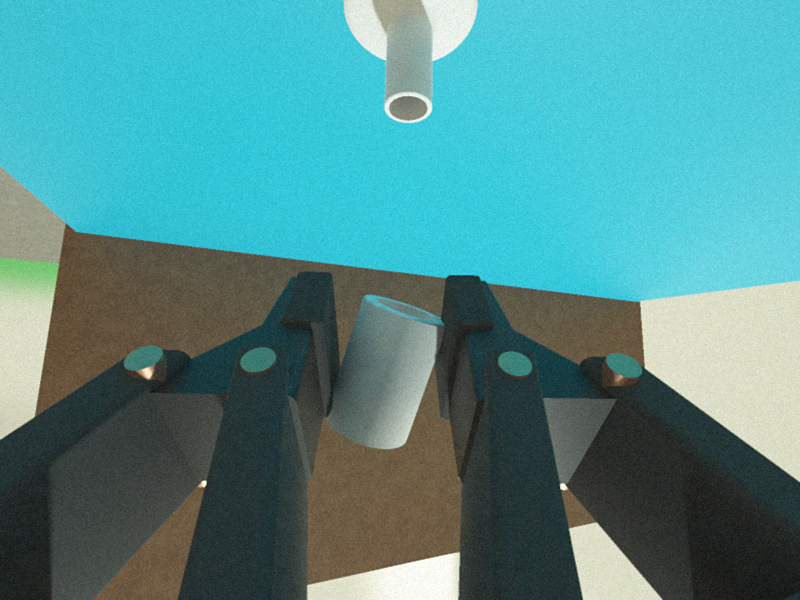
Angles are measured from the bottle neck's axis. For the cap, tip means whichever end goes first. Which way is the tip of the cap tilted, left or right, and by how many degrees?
Right, 18 degrees
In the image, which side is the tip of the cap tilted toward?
Right
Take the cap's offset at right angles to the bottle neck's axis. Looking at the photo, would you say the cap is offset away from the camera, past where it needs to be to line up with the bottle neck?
No
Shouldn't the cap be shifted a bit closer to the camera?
No
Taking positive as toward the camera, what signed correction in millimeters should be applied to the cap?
-5 mm
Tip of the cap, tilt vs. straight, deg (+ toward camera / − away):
15°
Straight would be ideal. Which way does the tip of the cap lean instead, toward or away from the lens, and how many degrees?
Toward the lens, 15°
